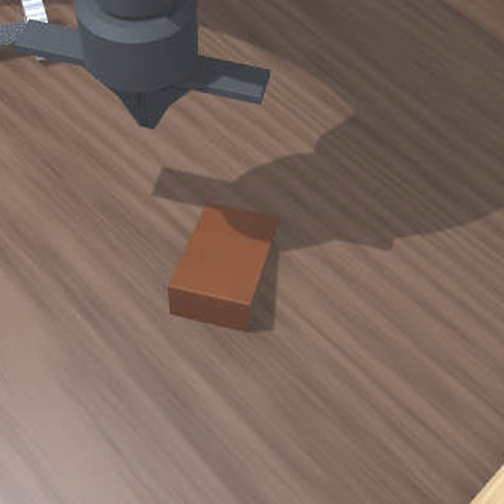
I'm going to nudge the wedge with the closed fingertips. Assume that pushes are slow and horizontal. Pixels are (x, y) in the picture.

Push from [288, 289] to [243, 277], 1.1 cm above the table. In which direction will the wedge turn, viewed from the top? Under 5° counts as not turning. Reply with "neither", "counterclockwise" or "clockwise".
neither
